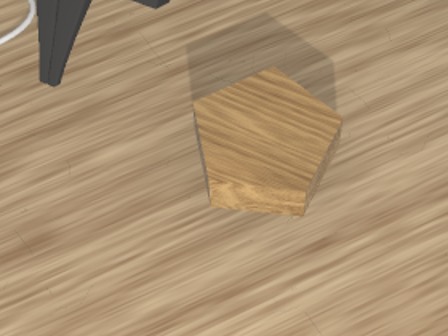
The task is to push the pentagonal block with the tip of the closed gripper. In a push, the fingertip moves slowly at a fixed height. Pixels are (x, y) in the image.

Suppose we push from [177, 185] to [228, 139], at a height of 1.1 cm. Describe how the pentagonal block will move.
It slides, and turns clockwise by about 25° (seen from above).
